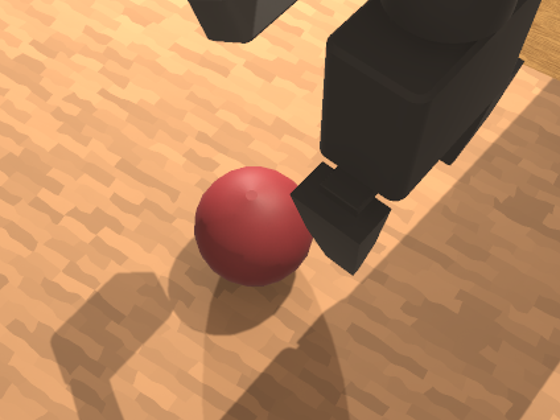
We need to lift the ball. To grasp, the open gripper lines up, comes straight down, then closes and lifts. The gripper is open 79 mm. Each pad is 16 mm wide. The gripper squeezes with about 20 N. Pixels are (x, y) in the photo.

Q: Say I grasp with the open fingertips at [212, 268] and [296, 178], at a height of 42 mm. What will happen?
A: It's held firmly, and lifts cleanly.
